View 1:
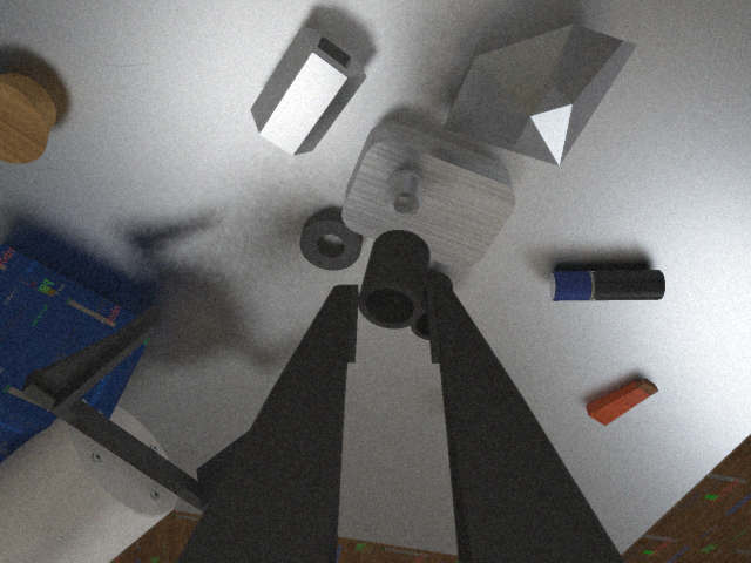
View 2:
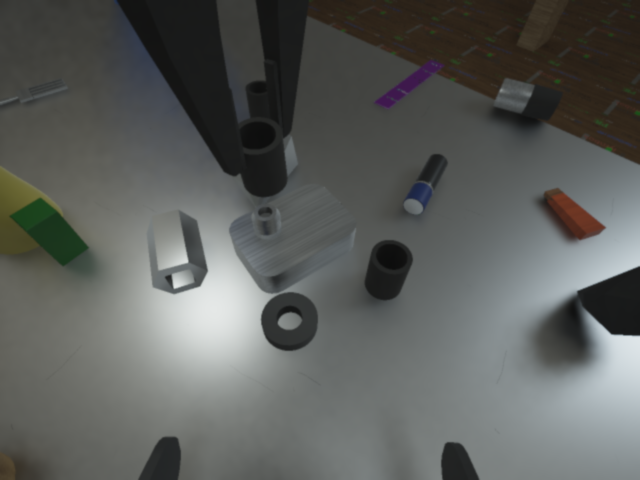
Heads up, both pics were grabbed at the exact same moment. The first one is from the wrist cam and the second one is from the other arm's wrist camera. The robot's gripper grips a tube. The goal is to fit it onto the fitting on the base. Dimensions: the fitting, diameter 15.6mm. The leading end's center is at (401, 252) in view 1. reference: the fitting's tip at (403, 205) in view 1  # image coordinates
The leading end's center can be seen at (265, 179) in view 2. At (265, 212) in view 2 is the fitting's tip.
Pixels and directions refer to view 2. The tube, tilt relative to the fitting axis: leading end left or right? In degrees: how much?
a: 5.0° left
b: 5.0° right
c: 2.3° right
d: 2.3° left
c

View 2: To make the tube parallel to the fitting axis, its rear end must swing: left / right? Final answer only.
Right

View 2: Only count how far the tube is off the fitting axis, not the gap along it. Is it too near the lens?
Yes

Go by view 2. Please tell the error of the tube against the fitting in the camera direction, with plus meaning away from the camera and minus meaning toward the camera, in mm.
-3 mm

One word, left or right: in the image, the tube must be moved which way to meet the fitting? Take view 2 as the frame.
left

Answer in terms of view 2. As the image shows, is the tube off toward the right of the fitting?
Yes

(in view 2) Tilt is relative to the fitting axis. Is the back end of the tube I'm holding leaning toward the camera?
Yes.

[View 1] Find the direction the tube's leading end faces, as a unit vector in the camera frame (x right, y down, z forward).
[0.17, -0.67, 0.72]

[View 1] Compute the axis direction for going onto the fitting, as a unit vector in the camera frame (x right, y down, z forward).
[0.06, -0.64, 0.77]

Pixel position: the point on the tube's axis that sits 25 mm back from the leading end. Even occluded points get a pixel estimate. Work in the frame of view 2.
(257, 140)

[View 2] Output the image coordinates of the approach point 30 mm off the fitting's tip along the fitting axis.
(258, 169)

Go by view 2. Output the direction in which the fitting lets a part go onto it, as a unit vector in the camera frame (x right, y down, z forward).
[-0.01, 0.59, 0.80]

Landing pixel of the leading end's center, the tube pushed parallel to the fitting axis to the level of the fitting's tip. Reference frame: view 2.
(270, 215)

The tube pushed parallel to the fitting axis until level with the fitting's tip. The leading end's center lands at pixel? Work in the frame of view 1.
(402, 213)

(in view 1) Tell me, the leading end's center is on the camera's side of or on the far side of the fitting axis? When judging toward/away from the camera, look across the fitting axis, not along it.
Far side

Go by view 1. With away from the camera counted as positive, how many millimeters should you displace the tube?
-4 mm
